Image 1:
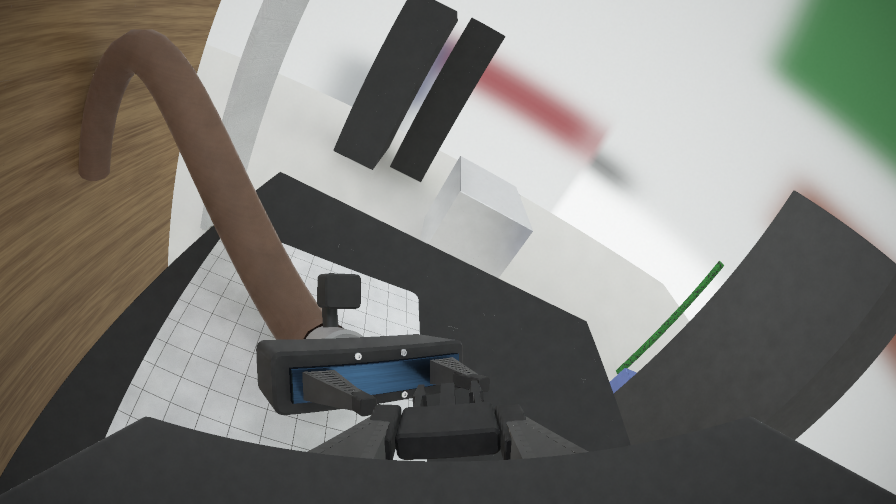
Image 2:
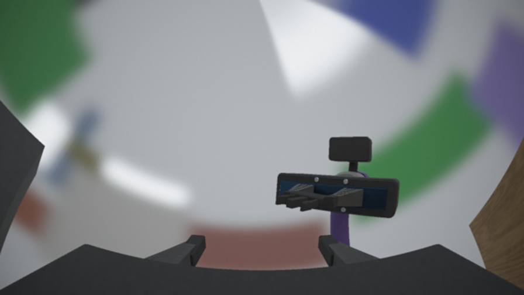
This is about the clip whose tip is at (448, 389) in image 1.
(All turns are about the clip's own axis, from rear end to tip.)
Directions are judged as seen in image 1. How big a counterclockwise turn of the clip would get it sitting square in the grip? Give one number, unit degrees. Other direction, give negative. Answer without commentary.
-5

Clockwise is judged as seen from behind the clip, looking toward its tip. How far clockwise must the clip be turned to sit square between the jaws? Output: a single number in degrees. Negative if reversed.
5

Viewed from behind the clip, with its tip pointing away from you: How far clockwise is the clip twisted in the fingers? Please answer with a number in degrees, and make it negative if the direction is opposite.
-5
